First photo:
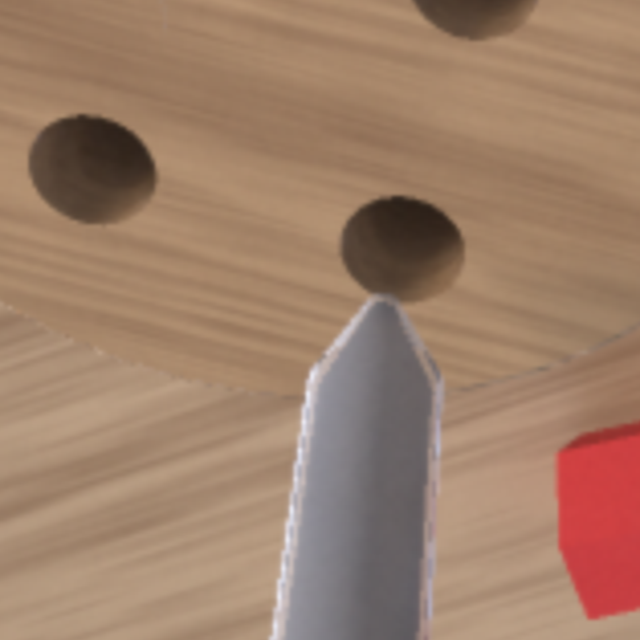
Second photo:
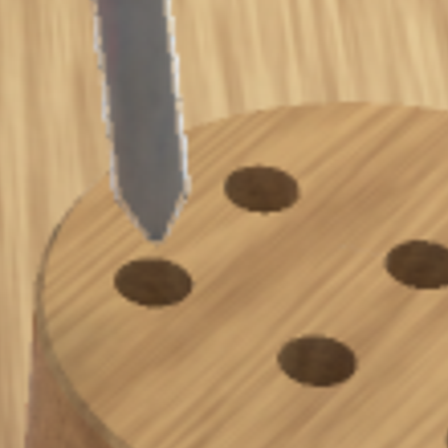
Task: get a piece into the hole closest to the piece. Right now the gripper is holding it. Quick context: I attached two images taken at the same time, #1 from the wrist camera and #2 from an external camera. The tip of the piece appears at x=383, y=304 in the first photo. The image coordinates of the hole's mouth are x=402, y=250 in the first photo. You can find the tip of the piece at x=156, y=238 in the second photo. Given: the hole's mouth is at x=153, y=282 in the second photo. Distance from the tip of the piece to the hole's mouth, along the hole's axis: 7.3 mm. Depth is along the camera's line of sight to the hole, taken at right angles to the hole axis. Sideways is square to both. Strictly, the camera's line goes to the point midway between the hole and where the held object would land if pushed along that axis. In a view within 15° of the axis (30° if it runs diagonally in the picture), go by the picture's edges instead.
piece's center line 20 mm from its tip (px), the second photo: x=144, y=128
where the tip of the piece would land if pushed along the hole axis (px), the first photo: x=403, y=250
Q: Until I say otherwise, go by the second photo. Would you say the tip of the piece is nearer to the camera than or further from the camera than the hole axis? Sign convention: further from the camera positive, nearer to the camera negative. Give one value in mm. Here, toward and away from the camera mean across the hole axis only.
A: -0.1
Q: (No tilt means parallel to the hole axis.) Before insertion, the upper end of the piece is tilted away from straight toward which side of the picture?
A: Left
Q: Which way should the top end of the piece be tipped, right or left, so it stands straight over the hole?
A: It should be tipped right.
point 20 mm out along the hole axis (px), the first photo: x=341, y=412
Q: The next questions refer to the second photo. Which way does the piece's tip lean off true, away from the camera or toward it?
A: Away
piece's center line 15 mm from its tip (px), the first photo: x=369, y=450
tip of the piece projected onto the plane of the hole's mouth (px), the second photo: x=153, y=282
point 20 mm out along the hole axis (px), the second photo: x=163, y=161
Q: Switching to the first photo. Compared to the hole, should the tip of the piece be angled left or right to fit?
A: Right.
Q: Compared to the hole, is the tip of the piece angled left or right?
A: Left.
